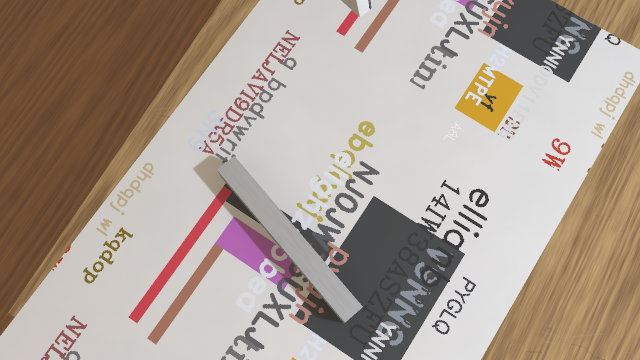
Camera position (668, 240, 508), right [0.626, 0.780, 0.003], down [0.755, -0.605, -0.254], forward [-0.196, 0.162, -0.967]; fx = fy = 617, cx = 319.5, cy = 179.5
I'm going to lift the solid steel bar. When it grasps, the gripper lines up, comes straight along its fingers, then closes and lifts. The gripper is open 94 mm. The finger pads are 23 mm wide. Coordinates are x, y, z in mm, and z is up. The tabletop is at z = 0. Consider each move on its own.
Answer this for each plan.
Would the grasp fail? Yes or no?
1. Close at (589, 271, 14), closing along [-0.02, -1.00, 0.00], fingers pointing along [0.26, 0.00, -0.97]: No
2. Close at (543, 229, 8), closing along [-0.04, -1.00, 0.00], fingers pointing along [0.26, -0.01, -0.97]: Yes
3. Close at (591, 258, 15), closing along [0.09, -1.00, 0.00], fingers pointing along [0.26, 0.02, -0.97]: No
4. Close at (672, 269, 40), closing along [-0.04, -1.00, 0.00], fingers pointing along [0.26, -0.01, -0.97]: Yes
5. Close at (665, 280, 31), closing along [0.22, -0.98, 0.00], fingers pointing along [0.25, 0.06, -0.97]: Yes
